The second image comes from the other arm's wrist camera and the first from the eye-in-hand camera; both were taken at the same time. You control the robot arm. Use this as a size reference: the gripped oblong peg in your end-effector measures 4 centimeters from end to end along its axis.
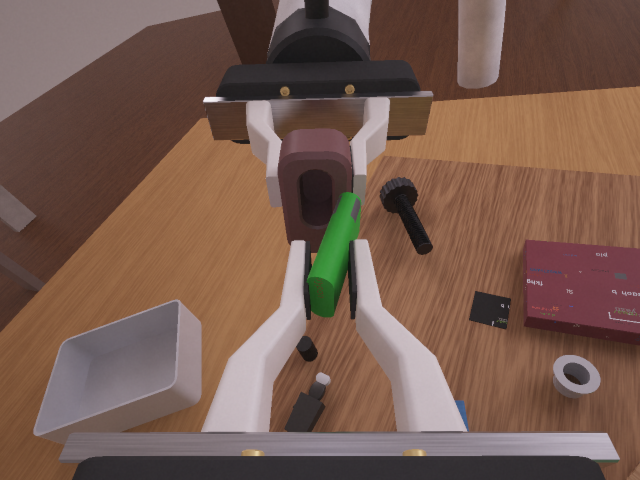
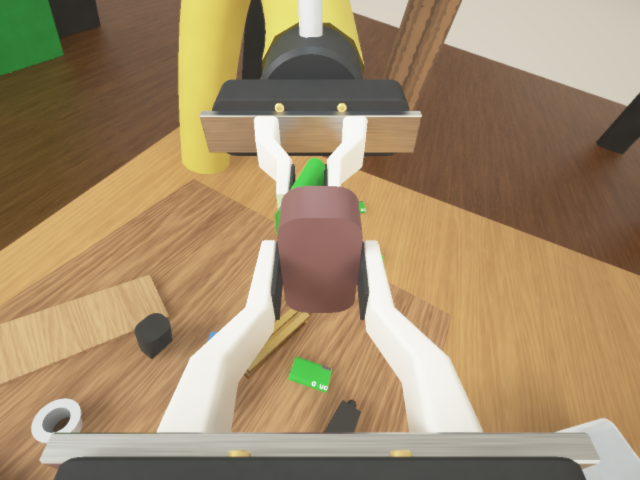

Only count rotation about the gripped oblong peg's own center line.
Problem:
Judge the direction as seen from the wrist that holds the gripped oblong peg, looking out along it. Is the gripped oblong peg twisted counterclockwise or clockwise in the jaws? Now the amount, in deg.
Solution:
0°

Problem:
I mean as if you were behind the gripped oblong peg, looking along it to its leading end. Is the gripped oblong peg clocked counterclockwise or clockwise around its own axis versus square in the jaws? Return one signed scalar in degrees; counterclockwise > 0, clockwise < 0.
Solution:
0
